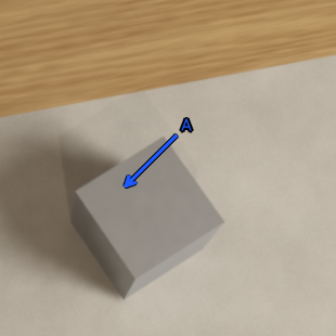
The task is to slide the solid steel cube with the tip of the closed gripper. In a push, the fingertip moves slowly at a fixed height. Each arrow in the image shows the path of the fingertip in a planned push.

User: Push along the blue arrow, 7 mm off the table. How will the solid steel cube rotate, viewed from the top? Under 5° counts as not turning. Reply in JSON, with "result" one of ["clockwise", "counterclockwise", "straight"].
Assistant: {"result": "counterclockwise"}
